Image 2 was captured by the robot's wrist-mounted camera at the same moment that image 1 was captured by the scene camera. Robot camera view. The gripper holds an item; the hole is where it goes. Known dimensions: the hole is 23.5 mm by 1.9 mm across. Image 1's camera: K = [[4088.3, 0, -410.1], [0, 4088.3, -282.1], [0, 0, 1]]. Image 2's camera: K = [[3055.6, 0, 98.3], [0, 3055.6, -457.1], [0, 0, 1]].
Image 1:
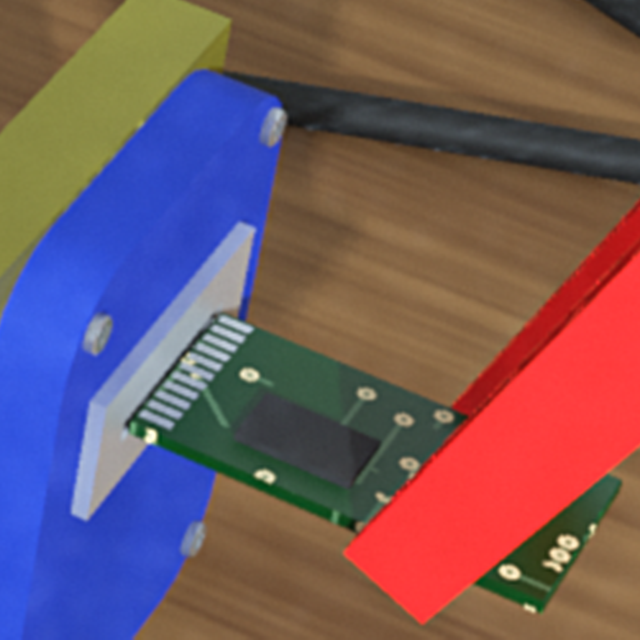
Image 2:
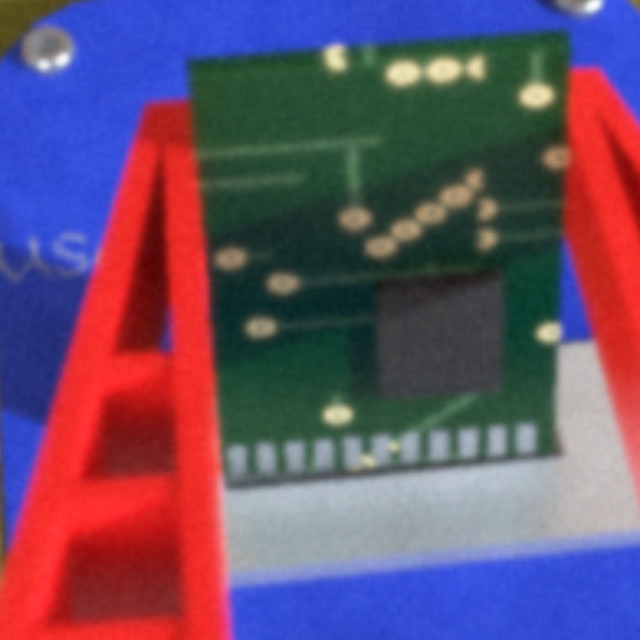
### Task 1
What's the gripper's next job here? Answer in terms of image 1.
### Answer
Roll the item 2° anticlockwise, as seen from its tail end. Then push it straight in.
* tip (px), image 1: (174, 371)
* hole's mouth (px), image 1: (172, 370)
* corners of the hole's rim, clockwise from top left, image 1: (220, 306), (217, 320), (123, 437), (125, 423)
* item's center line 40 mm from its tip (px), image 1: (534, 525)
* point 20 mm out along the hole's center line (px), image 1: (348, 447)
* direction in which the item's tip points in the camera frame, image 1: [-0.85, -0.32, 0.42]
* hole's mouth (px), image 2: (388, 457)
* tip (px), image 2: (387, 456)
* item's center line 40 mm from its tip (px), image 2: (379, 104)
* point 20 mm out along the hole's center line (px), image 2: (385, 292)
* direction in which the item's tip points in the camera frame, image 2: [0.08, 0.74, 0.67]
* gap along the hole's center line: 0.2 mm
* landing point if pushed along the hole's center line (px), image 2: (387, 457)
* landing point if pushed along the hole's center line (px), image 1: (173, 370)
